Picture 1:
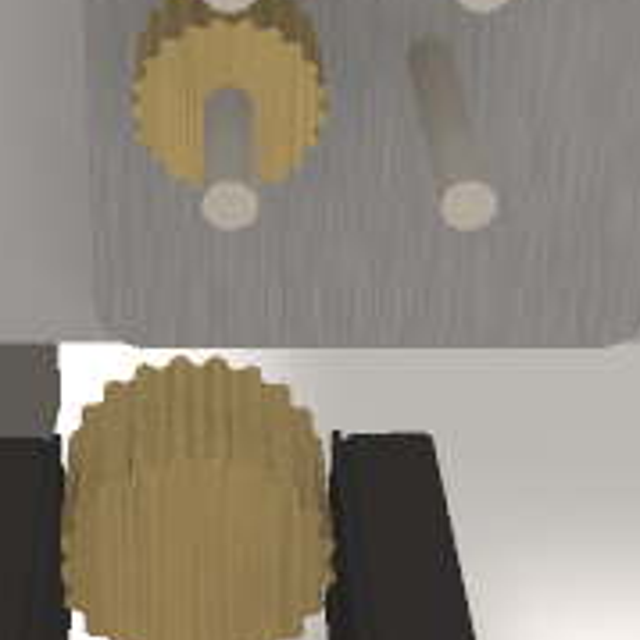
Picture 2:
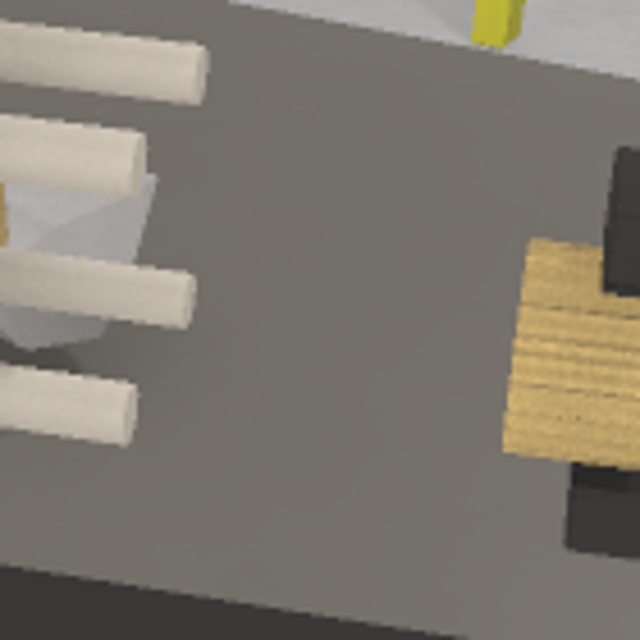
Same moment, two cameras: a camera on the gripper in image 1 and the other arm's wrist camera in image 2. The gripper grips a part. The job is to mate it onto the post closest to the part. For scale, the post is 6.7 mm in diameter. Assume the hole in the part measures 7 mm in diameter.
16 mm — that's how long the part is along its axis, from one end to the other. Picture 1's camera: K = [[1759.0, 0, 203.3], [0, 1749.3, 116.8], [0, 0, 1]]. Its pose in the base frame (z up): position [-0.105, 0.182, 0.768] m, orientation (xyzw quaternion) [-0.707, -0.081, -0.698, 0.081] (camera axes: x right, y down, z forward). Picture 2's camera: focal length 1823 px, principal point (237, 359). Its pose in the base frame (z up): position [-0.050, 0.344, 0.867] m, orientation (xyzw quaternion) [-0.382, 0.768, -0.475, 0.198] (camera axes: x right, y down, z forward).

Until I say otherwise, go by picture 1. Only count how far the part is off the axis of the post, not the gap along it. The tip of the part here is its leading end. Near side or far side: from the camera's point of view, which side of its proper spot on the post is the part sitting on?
Far side
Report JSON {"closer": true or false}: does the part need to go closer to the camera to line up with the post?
{"closer": true}
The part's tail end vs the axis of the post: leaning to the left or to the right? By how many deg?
1 degree right
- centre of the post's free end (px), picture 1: (230, 205)
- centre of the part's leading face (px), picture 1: (194, 462)
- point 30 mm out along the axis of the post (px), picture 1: (231, 345)
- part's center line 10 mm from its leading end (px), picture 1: (195, 525)
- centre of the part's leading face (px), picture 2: (515, 345)
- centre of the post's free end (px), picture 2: (189, 301)
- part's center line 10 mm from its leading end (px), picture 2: (598, 355)
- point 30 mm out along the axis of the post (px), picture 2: (437, 336)
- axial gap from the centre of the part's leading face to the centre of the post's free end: 39.2 mm
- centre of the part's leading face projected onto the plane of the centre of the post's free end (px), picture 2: (202, 300)
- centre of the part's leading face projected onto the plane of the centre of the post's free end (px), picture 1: (199, 263)
